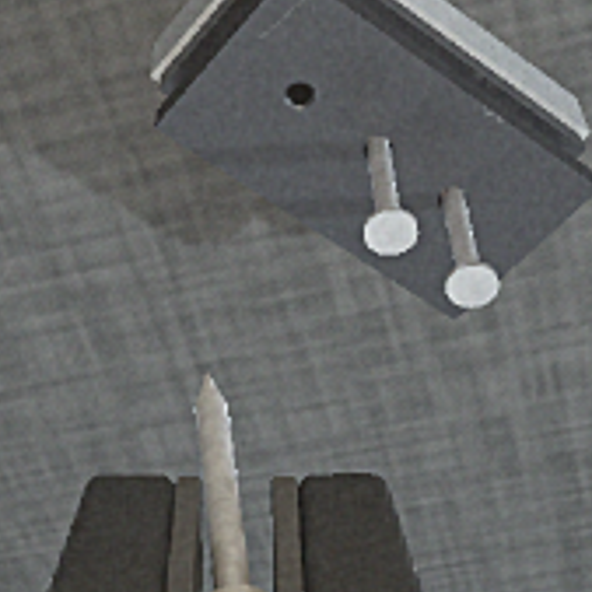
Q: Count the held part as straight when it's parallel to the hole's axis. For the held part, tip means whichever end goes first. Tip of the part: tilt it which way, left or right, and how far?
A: 6° to the right
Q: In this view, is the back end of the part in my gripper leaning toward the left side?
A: No
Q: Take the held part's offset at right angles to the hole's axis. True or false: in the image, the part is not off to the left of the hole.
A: False
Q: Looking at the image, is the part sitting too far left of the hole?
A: Yes
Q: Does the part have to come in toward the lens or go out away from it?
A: out
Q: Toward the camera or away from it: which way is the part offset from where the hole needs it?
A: Toward
